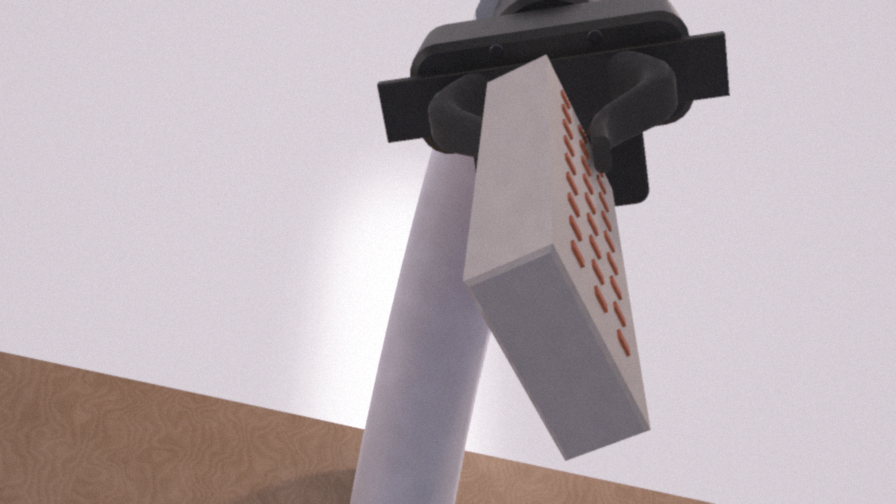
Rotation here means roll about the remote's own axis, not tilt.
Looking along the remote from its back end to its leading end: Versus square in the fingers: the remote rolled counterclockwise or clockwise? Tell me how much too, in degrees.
17.7° clockwise

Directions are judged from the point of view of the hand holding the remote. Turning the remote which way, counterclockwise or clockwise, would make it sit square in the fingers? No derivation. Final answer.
Counterclockwise

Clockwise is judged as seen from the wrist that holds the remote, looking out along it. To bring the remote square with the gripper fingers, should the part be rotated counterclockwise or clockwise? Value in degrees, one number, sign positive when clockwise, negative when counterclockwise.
-17.7

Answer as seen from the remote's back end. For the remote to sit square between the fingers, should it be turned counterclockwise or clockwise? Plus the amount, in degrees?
17.7° counterclockwise

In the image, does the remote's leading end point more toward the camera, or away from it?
Toward
